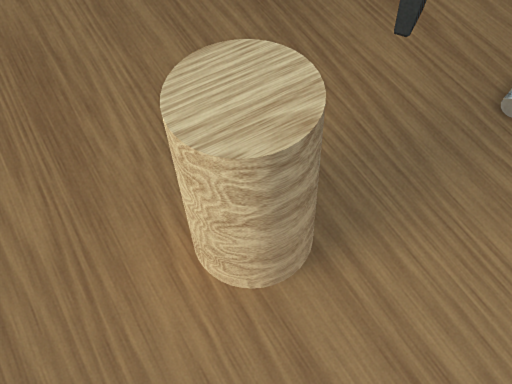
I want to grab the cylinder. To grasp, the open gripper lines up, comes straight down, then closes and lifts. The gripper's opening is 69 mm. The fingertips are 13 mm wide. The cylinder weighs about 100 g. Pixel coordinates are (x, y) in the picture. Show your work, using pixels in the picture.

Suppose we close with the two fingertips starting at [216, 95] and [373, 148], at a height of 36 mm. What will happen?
Way in: clear.
Between the pads: nothing. They close 3 mm to the side of it.
Answer: The fingers miss it, and close on air.
